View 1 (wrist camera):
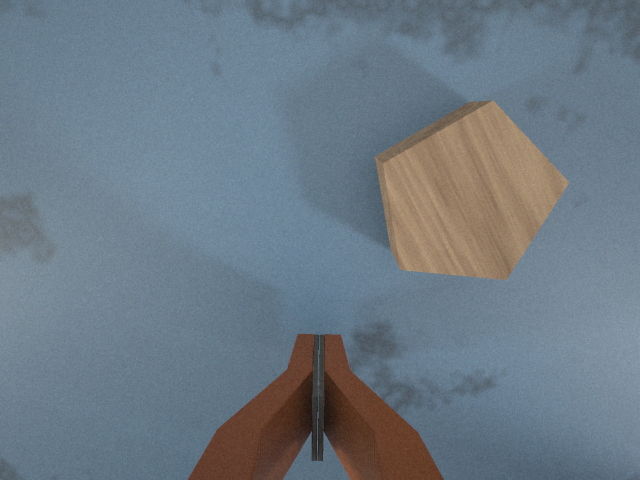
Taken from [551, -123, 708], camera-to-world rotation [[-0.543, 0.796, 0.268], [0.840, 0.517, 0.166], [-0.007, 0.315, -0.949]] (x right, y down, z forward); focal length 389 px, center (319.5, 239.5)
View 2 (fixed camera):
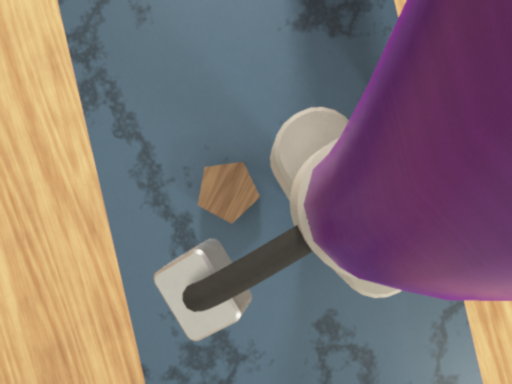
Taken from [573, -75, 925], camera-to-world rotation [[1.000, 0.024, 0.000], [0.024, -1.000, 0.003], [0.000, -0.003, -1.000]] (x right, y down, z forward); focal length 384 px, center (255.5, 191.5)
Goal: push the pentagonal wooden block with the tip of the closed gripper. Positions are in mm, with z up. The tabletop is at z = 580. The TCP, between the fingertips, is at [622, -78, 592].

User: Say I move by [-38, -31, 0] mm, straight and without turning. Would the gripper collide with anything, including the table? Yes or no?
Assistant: No
